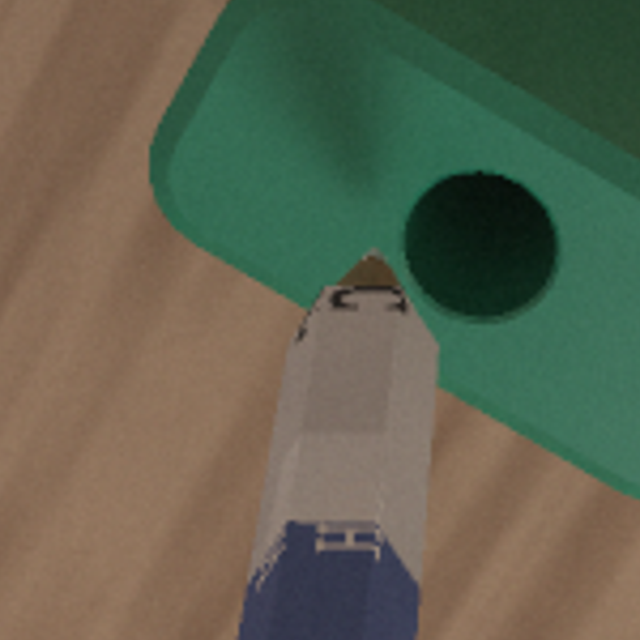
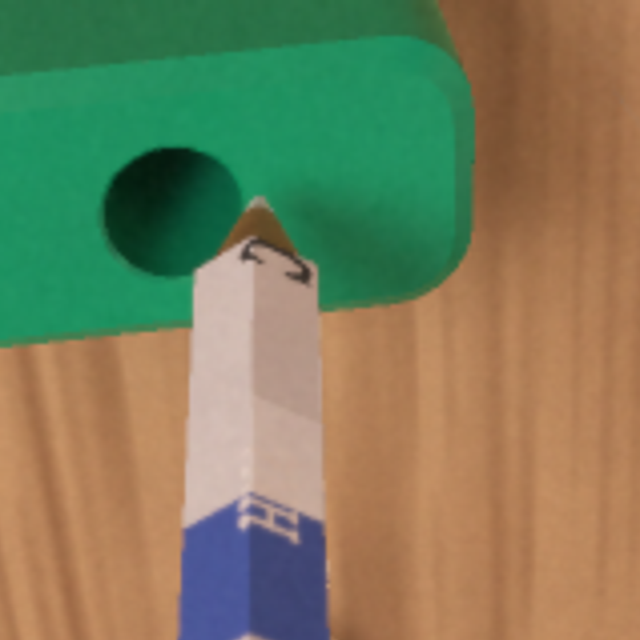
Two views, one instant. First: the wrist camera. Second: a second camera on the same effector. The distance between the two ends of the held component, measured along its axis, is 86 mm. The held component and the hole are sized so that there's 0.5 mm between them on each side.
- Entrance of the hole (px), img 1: (479, 247)
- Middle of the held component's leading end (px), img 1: (374, 254)
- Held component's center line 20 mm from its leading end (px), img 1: (358, 381)
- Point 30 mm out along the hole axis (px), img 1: (425, 408)
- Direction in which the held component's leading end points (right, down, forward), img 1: [0.02, -0.50, 0.87]
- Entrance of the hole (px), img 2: (174, 216)
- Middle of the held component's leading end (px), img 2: (258, 201)
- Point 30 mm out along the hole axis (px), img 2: (212, 428)
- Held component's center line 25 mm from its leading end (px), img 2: (257, 375)
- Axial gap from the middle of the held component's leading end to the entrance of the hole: 4 mm
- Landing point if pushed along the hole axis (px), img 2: (252, 174)
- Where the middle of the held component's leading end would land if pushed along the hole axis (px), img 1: (383, 233)
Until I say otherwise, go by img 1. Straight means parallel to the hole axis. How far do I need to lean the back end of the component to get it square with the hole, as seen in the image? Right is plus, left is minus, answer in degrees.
-6°
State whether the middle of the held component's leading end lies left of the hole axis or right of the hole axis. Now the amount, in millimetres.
Left, 7 mm
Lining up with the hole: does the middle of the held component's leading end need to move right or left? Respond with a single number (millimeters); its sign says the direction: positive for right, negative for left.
7
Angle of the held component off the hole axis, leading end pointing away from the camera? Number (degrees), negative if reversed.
-2
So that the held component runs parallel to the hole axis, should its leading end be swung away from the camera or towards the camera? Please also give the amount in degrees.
Away, 2°
